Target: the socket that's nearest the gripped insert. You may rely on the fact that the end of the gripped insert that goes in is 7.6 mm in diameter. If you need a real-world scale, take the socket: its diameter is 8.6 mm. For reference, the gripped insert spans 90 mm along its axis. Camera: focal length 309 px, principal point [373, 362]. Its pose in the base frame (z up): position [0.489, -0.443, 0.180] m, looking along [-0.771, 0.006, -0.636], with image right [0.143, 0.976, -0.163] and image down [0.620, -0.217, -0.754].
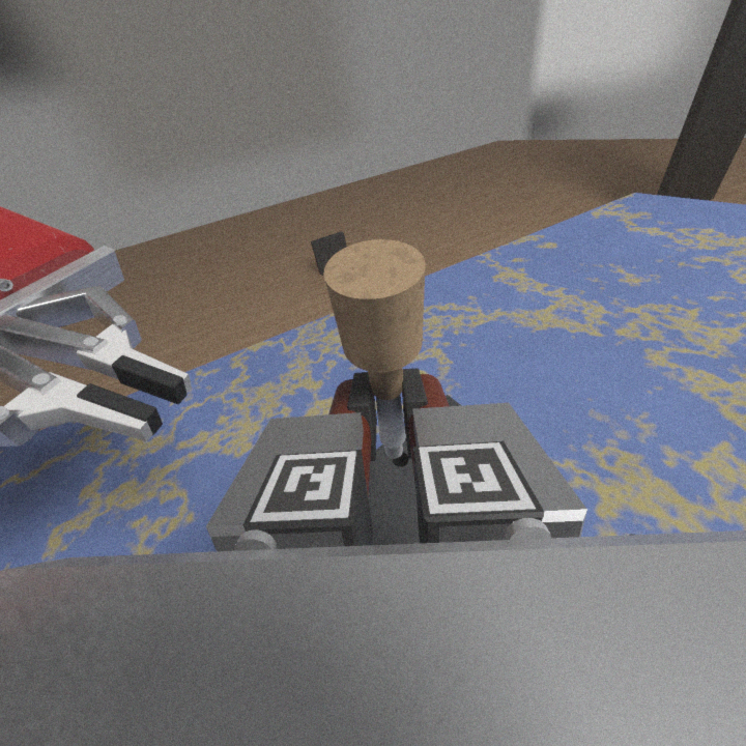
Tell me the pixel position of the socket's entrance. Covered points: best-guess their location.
[400, 459]
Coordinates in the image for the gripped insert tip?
[394, 450]
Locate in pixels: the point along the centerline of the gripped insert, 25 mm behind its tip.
[390, 422]
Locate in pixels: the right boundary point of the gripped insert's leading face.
[402, 449]
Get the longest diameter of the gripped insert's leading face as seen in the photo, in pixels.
18
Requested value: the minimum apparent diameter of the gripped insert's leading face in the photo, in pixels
17
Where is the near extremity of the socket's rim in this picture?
[401, 466]
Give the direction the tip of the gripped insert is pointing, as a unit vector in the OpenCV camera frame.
[0.10, 0.63, 0.77]
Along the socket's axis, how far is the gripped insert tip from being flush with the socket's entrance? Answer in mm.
27.7 mm
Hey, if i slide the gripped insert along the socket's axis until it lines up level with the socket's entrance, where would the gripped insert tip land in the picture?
[397, 478]
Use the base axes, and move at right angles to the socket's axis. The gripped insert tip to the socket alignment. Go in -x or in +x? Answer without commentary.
-x
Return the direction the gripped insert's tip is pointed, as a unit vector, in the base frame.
[-0.19, -0.04, -0.98]
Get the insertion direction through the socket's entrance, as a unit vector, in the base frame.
[-0.09, -0.05, -0.99]
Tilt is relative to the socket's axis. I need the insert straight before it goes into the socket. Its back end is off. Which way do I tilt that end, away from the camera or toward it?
Away from the camera.
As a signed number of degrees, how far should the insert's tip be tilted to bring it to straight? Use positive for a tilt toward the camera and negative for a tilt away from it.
+6°
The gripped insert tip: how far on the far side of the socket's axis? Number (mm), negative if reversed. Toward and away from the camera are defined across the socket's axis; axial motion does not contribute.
-10.3
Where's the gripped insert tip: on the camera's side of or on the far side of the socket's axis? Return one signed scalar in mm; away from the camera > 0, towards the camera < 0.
-10.3
